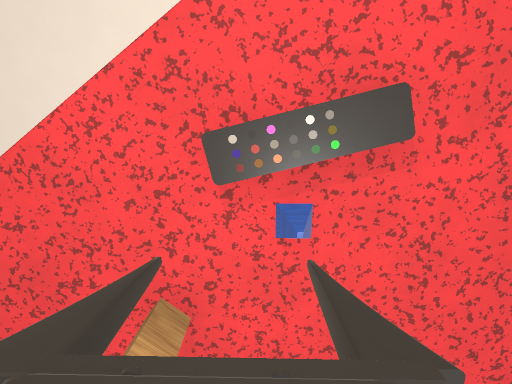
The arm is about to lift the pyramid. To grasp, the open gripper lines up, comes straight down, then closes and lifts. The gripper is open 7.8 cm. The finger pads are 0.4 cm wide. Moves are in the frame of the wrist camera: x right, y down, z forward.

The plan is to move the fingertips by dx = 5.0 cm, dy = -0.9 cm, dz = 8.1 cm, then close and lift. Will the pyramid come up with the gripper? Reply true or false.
true

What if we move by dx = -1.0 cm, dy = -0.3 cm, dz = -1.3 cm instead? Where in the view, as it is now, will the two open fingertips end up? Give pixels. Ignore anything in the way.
(129, 261) and (291, 264)

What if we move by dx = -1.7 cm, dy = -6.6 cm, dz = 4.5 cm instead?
(161, 150) and (271, 153)

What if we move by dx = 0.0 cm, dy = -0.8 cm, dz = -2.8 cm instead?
(137, 259) and (320, 262)

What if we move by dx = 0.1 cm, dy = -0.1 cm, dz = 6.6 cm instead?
(194, 236) and (291, 238)
